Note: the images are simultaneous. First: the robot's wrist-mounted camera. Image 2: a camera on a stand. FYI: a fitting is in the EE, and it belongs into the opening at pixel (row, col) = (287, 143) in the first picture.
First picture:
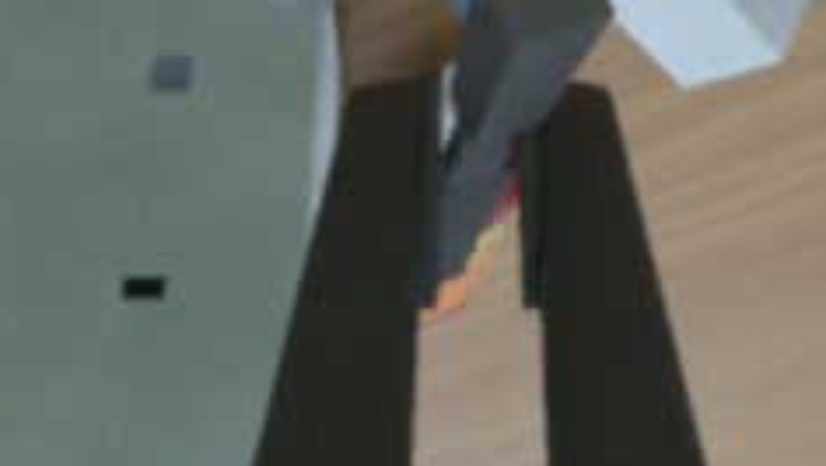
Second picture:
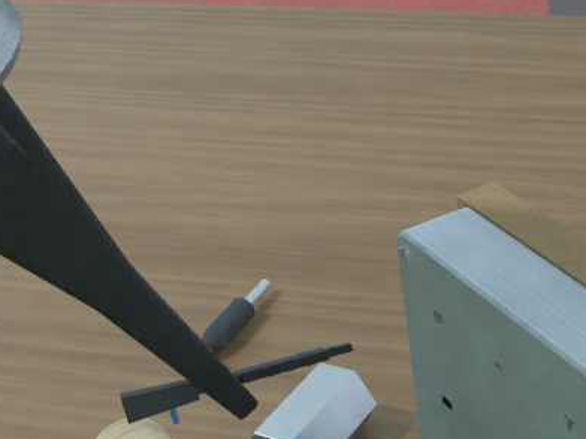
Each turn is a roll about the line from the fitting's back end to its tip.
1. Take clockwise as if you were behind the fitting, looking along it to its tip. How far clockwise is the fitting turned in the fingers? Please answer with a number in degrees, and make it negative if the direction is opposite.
-26

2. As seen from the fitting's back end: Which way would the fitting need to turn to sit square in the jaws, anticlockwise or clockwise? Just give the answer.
Clockwise

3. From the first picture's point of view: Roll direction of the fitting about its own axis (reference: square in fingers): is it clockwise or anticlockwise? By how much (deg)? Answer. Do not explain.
Anticlockwise, 26 degrees

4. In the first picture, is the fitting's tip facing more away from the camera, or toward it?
Away

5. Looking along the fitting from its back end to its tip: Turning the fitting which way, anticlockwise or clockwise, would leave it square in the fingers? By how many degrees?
Clockwise, 26 degrees
